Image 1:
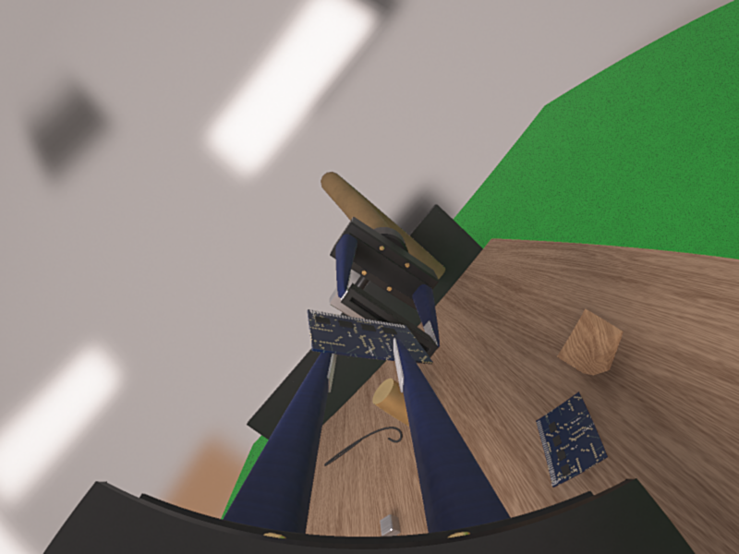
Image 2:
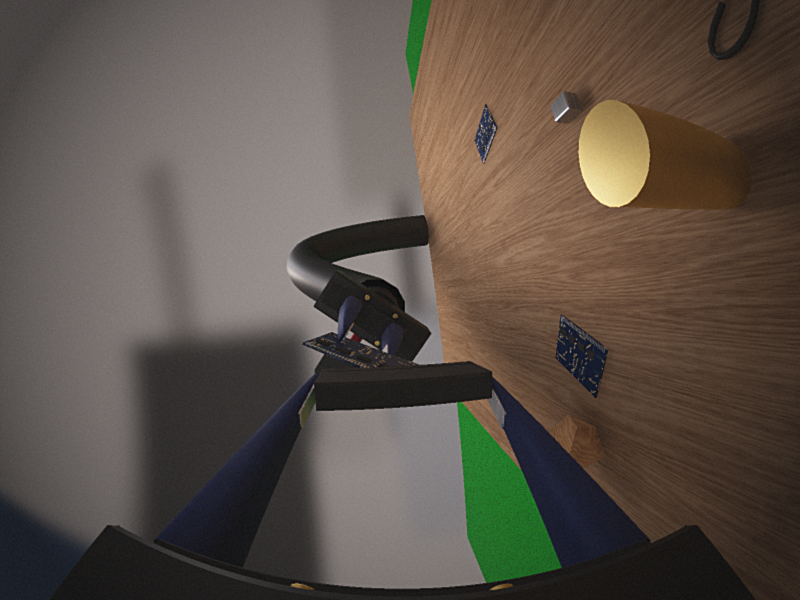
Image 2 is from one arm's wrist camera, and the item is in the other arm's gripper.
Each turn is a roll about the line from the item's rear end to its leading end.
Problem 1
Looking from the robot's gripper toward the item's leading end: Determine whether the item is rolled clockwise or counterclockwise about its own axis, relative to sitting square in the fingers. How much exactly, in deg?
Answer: Clockwise, 17°
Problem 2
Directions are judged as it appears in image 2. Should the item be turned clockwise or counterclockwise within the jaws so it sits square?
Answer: Clockwise
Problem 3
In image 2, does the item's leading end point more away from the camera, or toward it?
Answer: Toward
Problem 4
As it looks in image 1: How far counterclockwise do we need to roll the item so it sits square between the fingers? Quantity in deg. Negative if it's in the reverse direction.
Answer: 17
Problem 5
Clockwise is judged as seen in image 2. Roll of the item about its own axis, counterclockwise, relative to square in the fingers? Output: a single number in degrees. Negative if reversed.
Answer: 17
